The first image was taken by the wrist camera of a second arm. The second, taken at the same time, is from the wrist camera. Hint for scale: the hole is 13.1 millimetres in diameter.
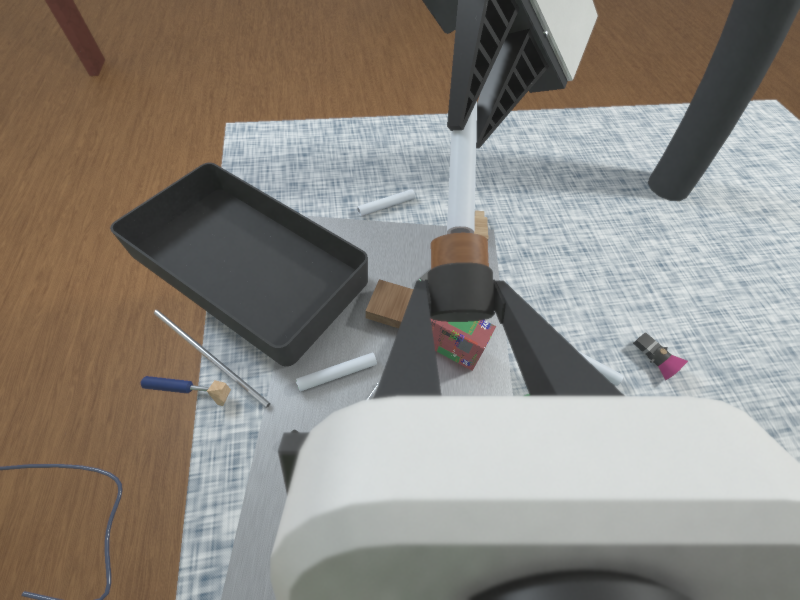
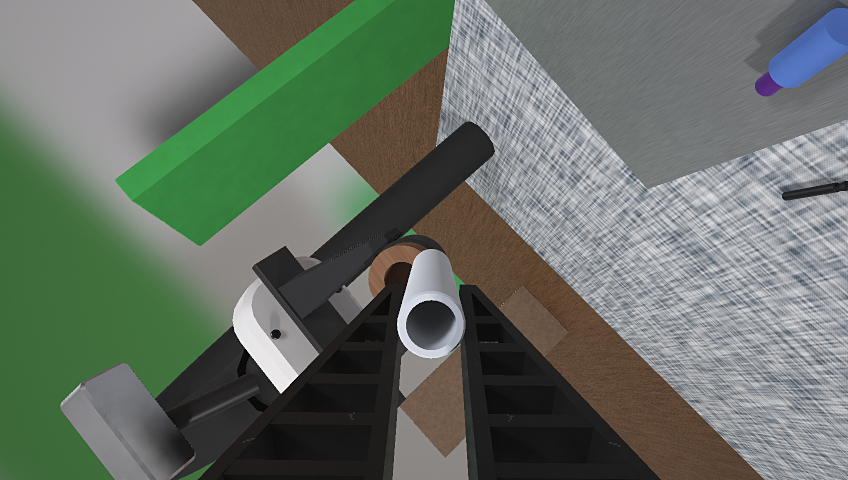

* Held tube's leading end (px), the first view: [460, 232]
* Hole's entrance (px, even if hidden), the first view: [458, 243]
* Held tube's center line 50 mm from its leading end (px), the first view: [463, 144]
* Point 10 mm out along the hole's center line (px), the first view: [458, 221]
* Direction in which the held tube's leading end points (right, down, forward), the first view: [-0.08, 0.95, -0.29]
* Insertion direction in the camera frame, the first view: [0.00, 0.98, -0.20]
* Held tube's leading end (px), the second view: [431, 268]
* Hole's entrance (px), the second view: [402, 280]
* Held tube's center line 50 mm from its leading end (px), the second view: [431, 296]
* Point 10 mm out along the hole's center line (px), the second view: [396, 284]
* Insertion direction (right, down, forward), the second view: [0.14, -0.08, 0.99]
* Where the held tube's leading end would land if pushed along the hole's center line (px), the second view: [435, 264]
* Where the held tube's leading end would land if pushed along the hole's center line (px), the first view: [461, 252]
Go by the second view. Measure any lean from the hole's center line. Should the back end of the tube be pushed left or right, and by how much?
Left, 7°
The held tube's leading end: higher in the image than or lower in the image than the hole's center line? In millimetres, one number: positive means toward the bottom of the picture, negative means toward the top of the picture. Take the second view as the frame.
-5.8
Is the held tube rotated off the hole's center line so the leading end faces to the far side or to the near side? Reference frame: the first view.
Near side
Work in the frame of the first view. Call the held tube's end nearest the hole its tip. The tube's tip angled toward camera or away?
toward
